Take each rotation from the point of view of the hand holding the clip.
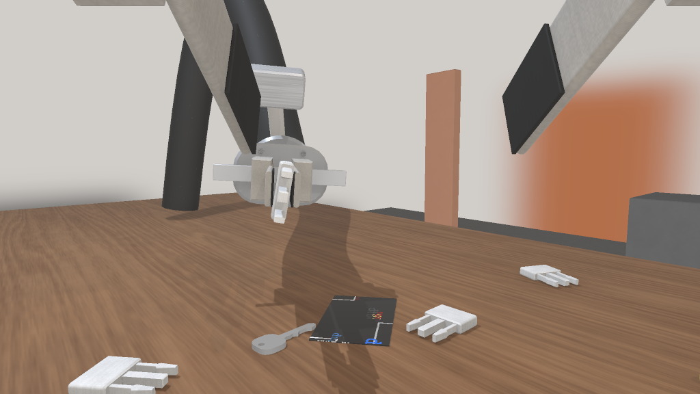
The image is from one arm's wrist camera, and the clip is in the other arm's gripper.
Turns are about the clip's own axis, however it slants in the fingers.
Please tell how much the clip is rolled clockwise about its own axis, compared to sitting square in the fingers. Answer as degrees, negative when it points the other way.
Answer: -7
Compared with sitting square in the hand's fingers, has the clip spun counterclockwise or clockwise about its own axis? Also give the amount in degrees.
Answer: counterclockwise, 7°
